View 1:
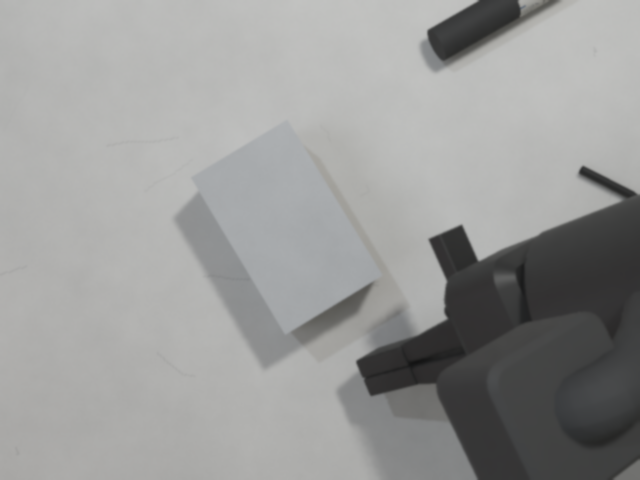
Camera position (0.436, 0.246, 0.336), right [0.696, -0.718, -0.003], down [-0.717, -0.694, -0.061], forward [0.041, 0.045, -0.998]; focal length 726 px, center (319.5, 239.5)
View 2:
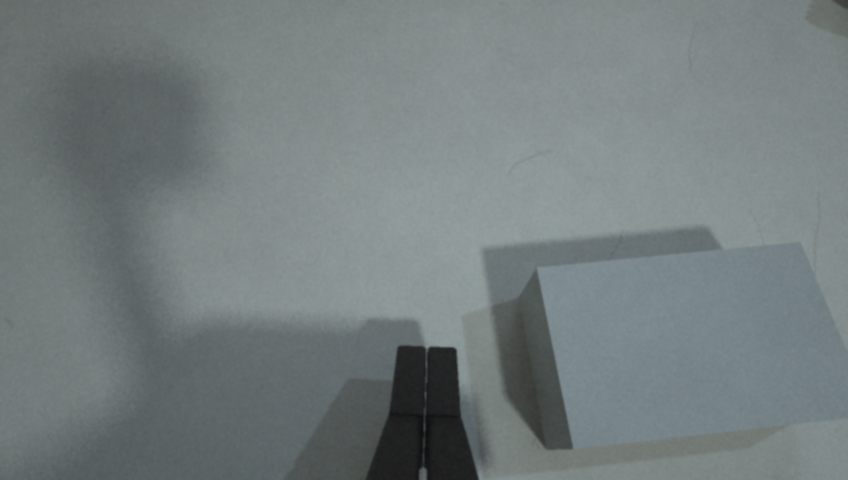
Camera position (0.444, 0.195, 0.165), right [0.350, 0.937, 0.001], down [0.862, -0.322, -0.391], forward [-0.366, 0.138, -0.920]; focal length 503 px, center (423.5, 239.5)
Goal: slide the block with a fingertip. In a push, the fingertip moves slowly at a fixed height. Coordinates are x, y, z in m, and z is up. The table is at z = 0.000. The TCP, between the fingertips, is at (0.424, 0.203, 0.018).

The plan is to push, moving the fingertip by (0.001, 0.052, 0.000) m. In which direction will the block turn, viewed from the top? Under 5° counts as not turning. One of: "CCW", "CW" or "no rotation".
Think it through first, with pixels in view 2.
The push goes from (426, 371) to (590, 313).
In view 2, it goes mostly right.
The center of mass is at (670, 347). Projected to the push's height, it's at (676, 345).
The push's line passes above the center of mass.
Pushing right, above the center of mass, turns it clockwise.
Answer: CW

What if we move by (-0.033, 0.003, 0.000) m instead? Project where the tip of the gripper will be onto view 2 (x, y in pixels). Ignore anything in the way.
(398, 267)
